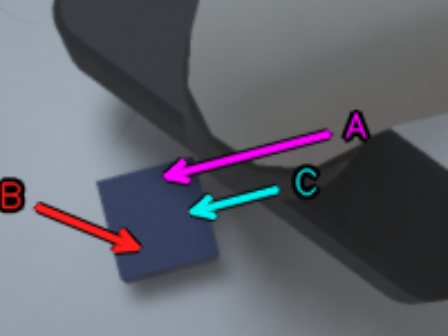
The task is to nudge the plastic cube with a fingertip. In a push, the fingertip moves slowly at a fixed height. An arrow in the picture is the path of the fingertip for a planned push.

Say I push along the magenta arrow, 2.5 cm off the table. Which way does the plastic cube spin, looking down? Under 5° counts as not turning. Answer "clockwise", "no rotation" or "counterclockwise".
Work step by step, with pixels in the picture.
The push goes from (327, 134) to (167, 176).
In the picture, it goes mostly left.
The center of mass is at (159, 222).
The push's line passes above the center of mass.
Pushing left, above the center of mass, turns it counterclockwise.
Answer: counterclockwise
